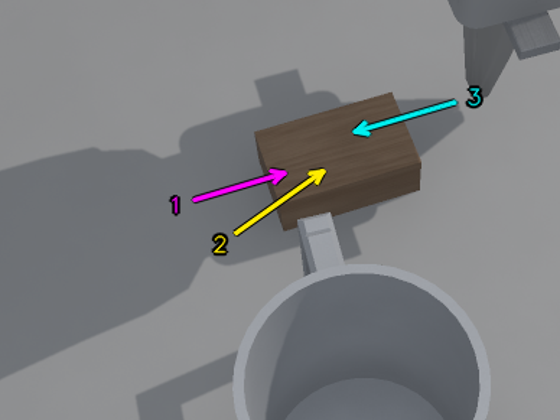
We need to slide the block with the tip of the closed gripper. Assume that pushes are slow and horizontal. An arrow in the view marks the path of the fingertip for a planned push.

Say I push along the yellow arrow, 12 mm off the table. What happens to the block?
It slides along with almost no turn.
